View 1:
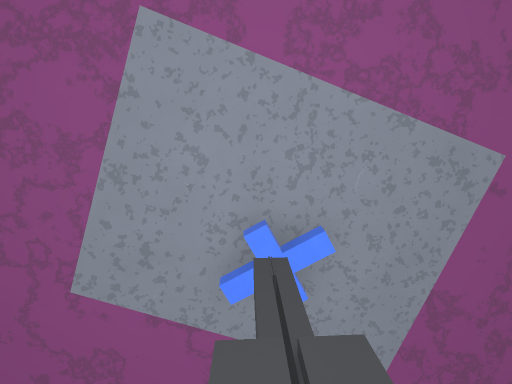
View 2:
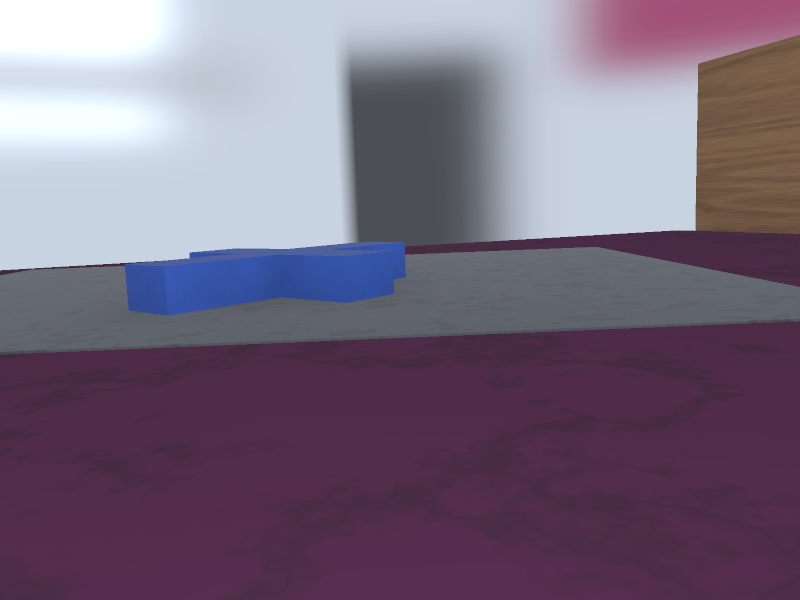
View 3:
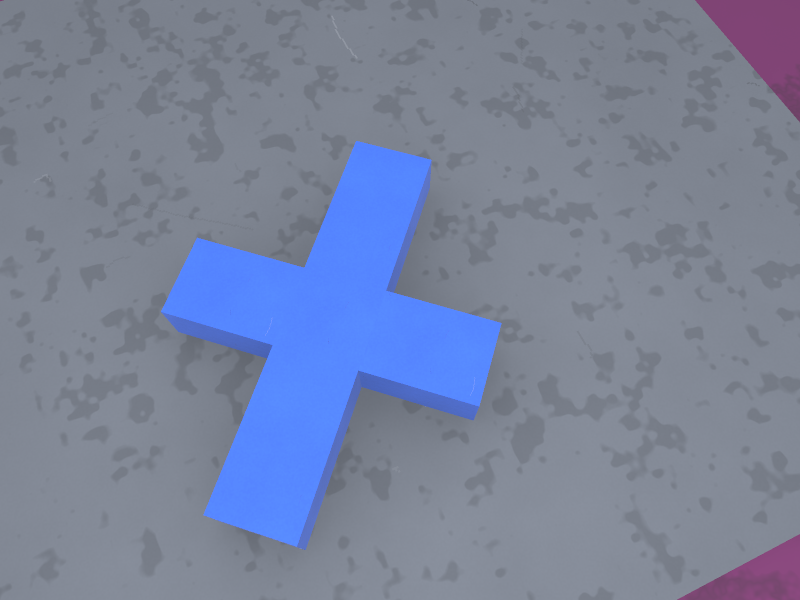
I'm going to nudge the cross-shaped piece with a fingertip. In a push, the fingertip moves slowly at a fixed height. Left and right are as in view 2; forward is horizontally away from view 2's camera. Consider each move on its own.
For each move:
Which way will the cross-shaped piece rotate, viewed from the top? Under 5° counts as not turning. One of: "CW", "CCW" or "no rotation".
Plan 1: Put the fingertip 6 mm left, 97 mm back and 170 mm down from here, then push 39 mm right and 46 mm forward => CW
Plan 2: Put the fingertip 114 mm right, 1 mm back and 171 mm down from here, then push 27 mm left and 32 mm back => no rotation
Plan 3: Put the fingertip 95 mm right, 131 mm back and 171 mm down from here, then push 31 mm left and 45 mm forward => no rotation
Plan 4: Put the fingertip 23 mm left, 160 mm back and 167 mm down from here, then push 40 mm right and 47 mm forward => no rotation
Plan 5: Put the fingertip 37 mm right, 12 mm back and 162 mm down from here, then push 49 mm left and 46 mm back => CCW
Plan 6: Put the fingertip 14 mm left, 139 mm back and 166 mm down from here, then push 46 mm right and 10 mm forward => CCW
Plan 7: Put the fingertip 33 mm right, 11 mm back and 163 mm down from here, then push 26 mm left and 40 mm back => CCW
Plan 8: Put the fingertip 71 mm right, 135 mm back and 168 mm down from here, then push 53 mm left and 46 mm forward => CW
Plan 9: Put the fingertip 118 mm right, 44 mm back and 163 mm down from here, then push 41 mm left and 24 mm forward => CCW
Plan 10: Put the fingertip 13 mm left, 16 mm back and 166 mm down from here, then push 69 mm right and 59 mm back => no rotation
